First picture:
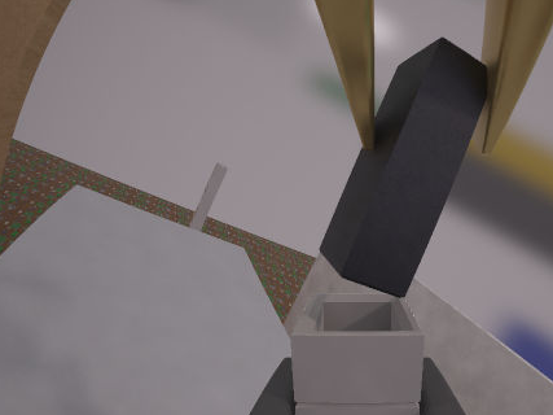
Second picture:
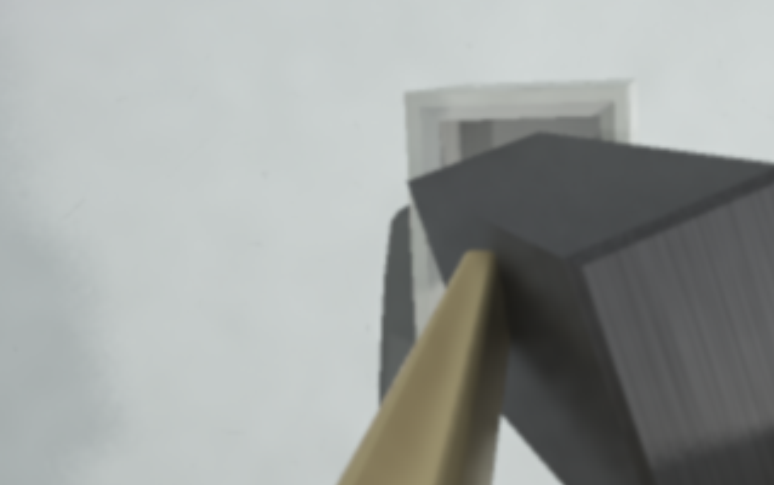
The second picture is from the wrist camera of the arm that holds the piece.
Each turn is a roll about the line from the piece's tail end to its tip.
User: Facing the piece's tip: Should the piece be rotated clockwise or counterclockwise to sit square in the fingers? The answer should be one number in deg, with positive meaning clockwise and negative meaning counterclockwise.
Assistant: -20

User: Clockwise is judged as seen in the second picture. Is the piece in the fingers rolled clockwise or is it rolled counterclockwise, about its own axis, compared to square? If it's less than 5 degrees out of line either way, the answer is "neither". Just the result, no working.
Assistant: Counterclockwise

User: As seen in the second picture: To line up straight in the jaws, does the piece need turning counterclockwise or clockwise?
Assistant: Clockwise
